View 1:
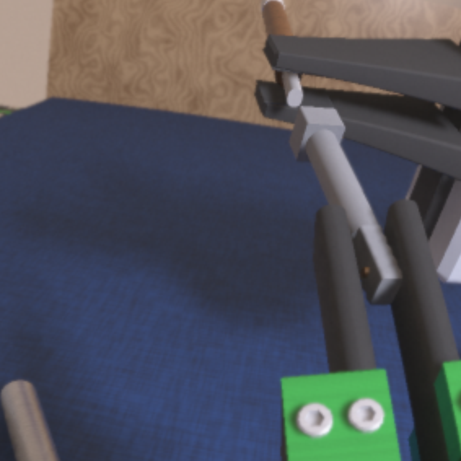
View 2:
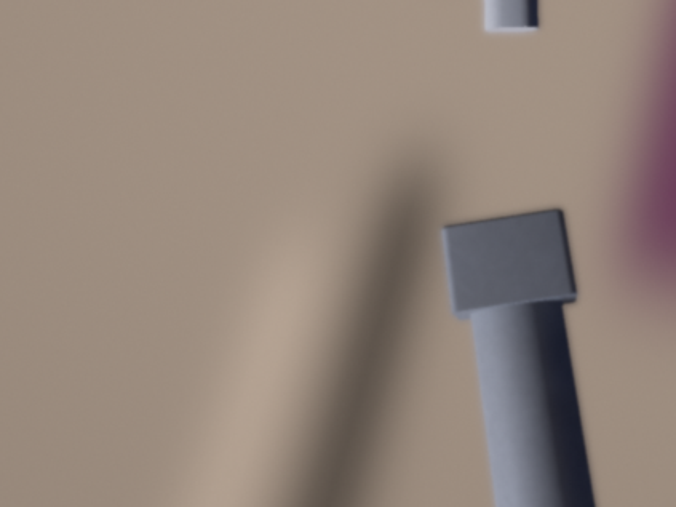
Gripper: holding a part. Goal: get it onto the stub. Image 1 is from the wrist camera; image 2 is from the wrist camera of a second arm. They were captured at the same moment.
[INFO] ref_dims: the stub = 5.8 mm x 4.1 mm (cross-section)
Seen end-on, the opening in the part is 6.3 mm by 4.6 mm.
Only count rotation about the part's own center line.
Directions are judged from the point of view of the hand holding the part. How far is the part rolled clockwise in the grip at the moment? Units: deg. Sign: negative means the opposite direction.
15
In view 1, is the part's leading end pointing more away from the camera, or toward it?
away
